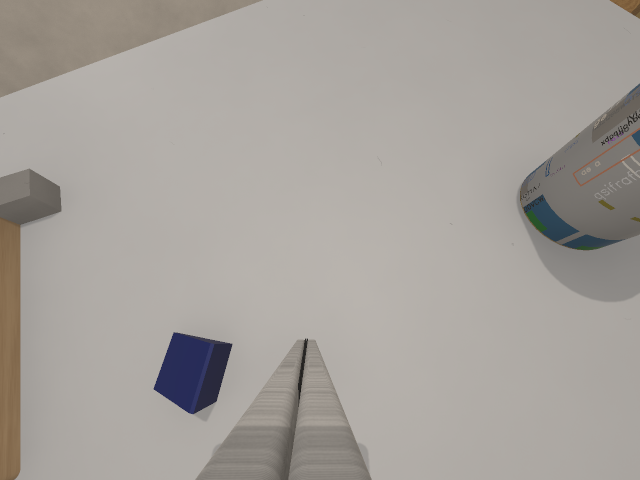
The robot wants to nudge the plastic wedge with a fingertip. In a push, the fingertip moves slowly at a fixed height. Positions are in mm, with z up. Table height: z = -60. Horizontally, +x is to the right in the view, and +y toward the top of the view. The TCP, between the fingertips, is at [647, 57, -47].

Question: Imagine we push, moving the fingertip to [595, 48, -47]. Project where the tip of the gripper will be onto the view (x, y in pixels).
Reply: [209, 368]

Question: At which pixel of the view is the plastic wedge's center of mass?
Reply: [195, 368]

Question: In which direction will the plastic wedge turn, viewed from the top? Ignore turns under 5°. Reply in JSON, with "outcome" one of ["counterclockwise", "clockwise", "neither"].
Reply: {"outcome": "neither"}

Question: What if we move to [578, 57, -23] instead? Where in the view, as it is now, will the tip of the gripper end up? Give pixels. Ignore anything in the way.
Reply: [157, 351]
